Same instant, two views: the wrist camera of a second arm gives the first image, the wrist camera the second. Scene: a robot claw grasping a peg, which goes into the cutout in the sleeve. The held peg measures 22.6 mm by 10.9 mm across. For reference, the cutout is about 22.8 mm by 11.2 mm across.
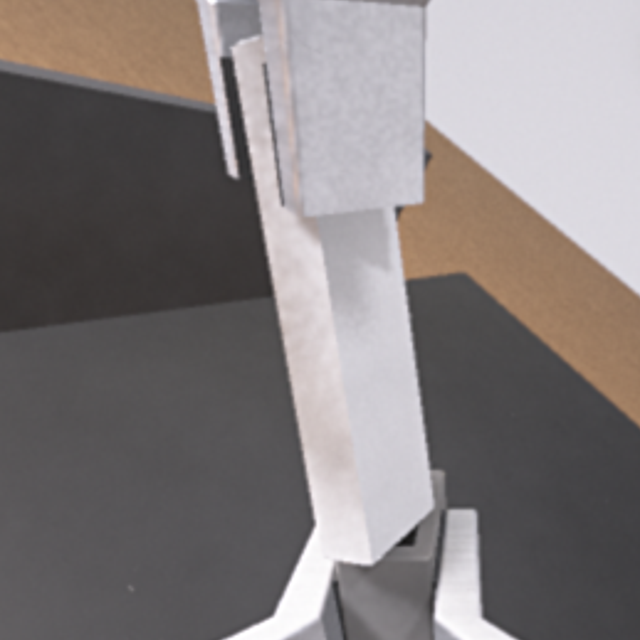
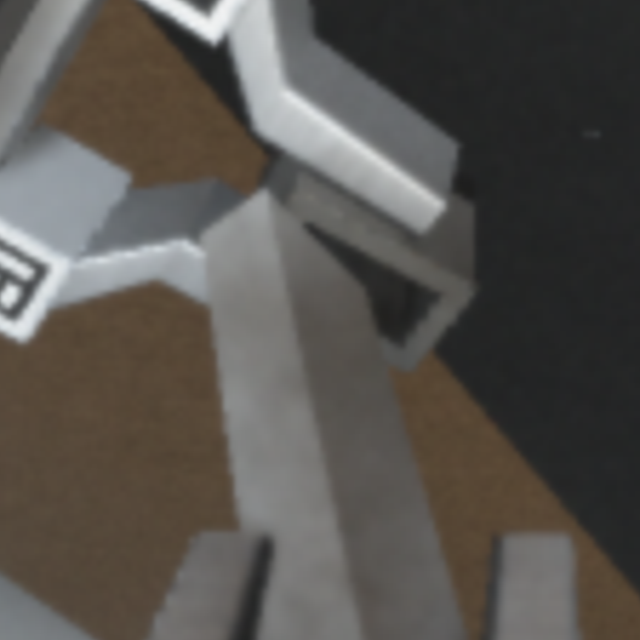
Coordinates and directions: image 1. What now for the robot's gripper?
Swing the peg's tail end 3.1° to the right and 12.7° nearer to the camera, pivoting on its tip. Roll it 22.0° anticlockwise, as seen from its tail end. Shift the peg 3 mm to the right and 11 mm further from the camera. Then guide it straight in.

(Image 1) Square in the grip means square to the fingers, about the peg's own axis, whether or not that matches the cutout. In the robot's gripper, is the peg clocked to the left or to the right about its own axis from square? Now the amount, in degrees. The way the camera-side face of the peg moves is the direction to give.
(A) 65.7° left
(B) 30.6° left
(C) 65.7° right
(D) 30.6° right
D
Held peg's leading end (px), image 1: (382, 534)
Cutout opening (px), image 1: (394, 508)
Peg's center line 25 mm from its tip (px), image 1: (364, 413)
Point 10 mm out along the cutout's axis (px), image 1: (391, 469)
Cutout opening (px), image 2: (355, 287)
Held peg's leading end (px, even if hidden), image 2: (284, 258)
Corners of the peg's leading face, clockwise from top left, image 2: (209, 231), (263, 192), (354, 284), (303, 320)
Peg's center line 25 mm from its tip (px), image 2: (308, 368)
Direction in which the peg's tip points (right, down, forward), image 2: [-0.30, -0.53, 0.79]
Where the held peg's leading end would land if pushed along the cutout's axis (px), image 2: (286, 248)
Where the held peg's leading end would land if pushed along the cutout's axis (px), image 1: (383, 545)

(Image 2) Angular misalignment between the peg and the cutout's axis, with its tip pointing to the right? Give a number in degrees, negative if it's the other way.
-13.1
